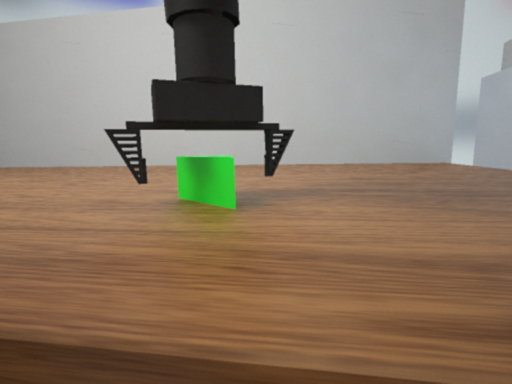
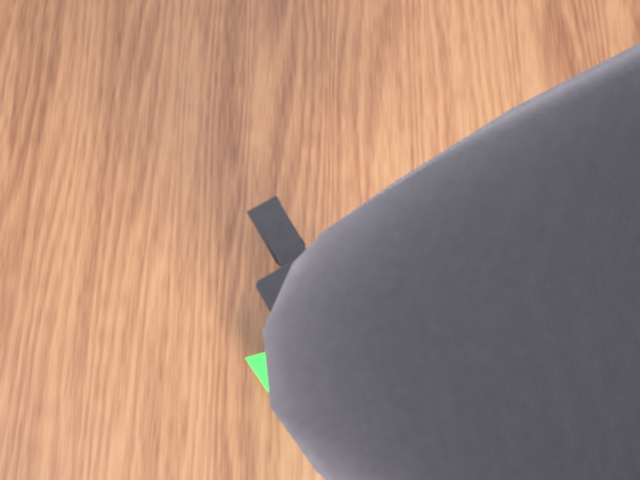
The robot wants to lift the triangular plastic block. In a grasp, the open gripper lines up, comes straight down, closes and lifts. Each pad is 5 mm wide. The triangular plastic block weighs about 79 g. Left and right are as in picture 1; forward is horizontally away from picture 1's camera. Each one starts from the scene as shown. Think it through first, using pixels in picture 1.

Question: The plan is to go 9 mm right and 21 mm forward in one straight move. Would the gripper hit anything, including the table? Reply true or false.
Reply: Path of the gripper's tip: [210, 179] to [223, 177]
Height above the table: 20 mm to 20 mm
Nothing is in the way.
Answer: false

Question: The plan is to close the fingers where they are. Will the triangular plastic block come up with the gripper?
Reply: Open fingertips: [147, 183] and [265, 176]
Their height above the table: 20 mm
Way in: clear.
The fingers overlap it by 21 mm from their tips.
Width at the pads: 30 mm
Once gripped, the pads press on it about 20° from head-on.
Weight: about 79 g
Center of mass: [213, 177], 10 mm horizontally from the middle of where it's gripped
The pads can hold that.
Answer: Yes
